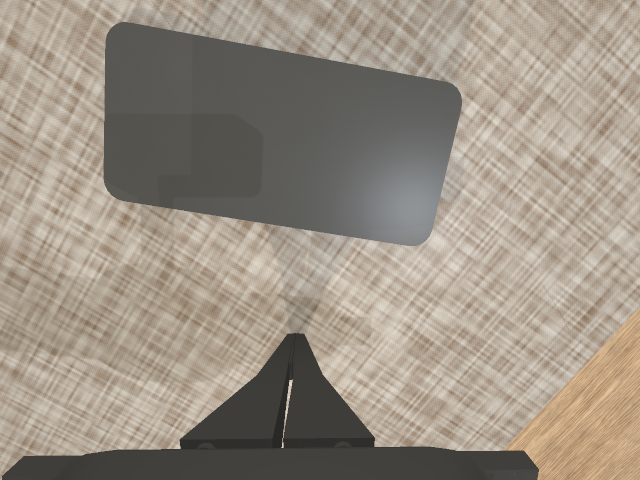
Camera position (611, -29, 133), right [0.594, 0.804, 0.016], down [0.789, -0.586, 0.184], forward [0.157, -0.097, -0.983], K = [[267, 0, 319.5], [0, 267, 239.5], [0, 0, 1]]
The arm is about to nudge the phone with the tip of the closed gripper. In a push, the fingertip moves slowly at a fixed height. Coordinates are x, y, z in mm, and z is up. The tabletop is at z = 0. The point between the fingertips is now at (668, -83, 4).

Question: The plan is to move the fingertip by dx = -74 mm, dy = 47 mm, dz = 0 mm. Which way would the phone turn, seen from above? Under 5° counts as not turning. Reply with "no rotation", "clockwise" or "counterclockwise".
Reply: no rotation
